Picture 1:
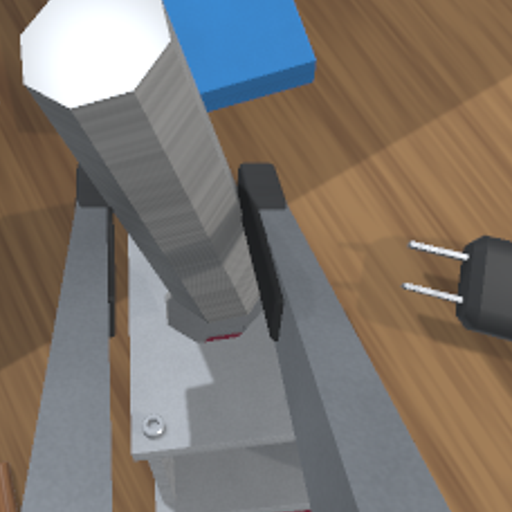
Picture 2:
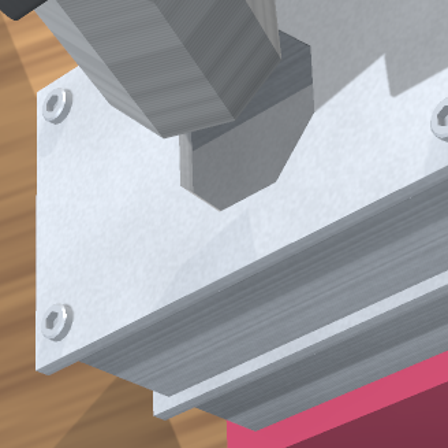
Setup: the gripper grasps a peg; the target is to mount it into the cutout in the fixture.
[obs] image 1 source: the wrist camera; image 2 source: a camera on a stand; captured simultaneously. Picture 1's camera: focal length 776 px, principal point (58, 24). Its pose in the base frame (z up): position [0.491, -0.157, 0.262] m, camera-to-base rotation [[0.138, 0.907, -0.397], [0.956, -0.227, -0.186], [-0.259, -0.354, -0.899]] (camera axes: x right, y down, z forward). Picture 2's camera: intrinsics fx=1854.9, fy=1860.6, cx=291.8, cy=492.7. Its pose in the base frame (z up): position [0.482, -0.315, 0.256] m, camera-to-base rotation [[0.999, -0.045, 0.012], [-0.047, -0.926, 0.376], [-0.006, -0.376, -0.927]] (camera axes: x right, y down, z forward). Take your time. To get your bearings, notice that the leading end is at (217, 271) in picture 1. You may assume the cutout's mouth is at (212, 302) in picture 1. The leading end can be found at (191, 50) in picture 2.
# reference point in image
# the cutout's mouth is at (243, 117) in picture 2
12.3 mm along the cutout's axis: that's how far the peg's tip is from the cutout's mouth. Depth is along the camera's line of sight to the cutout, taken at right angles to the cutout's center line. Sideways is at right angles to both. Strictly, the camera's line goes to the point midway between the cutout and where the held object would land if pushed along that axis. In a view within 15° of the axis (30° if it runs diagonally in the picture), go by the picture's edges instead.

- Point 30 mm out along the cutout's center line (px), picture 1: (187, 214)
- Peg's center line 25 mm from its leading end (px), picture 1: (196, 232)
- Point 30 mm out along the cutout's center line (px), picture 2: (77, 23)
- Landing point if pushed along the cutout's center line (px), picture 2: (256, 87)
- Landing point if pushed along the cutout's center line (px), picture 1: (227, 307)
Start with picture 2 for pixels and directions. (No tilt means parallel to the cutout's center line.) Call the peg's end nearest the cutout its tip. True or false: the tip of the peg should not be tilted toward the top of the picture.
False
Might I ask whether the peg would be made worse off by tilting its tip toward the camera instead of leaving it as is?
No
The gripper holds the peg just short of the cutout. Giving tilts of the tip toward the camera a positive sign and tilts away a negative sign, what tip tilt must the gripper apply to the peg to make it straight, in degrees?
+20°
